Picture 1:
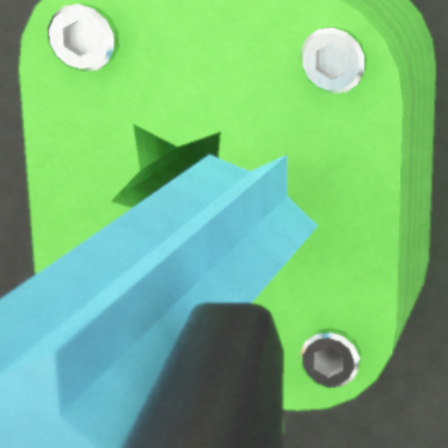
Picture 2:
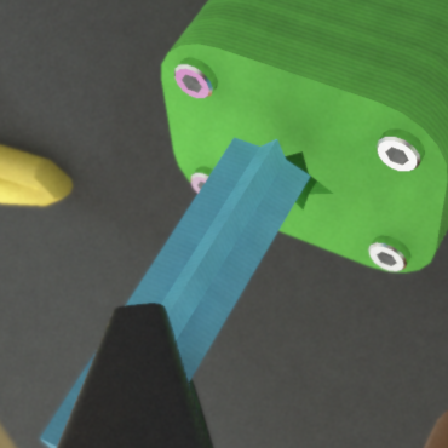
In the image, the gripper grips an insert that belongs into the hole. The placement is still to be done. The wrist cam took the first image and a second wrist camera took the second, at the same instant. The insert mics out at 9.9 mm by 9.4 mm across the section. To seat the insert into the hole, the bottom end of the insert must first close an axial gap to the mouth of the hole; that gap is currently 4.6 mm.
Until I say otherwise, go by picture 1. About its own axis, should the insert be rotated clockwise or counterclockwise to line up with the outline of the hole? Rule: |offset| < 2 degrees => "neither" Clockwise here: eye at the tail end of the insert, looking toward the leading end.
clockwise
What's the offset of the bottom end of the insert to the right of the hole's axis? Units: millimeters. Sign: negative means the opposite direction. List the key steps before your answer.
Leading end at (254, 206), hole at (179, 185)
Gap along the axis ≈ 4.6 mm
Pushed straight in, it lands at (268, 193)
Its miss has a component of 88.9 px right
Scale that way ≈ 12.03 px/mm
Offset = 88.9 / 12.03 = 7.4 mm
Answer: 7.4
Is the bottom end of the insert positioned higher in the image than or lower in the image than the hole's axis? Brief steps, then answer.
Leading end at (254, 206), hole at (179, 185)
Gap along the axis ≈ 4.6 mm
Pushed straight in, it lands at (268, 193)
Its miss has a component of 7.9 px toward the bottom of the picture
Scale that way ≈ 11.8 px/mm
Offset = 7.9 / 11.8 = 0.7 mm
Answer: lower
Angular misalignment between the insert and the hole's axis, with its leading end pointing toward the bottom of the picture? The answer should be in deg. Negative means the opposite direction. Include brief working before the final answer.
Leading end at (254, 206)
30 mm back along its center line: (103, 343)
If it were straight, that would be at (113, 335)
The difference has a component of 8.1 px toward the bottom of the picture
At about 16.58 px/mm, that's 8.1 / 16.58 = 0.5 mm
Its tail end leans asin(0.5 / 30) = 1° that way, so its leading end points toward the top of the picture
Answer: -1
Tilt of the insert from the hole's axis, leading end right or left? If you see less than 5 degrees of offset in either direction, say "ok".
ok
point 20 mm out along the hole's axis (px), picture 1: (83, 253)
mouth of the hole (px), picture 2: (289, 176)
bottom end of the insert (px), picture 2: (269, 164)
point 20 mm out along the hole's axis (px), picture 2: (210, 299)
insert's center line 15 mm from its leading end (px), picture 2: (209, 262)
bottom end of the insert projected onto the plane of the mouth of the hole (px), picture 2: (287, 137)
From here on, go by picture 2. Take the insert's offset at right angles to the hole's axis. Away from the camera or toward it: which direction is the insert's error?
Toward the camera.
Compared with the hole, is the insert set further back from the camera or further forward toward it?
Further forward
